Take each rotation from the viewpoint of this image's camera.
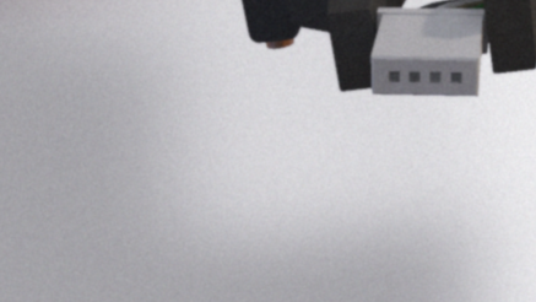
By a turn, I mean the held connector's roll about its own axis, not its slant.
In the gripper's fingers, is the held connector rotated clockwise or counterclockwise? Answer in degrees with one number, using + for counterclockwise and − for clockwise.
-8
